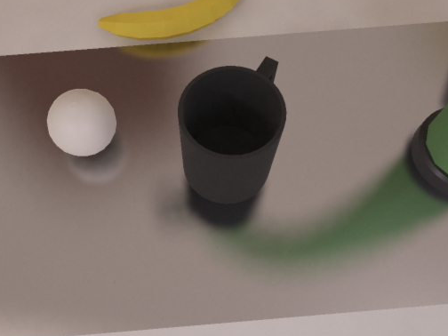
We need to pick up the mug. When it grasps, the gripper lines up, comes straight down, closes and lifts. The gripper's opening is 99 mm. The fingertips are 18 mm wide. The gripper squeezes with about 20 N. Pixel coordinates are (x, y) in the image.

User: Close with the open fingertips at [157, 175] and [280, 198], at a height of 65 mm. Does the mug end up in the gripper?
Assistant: No.
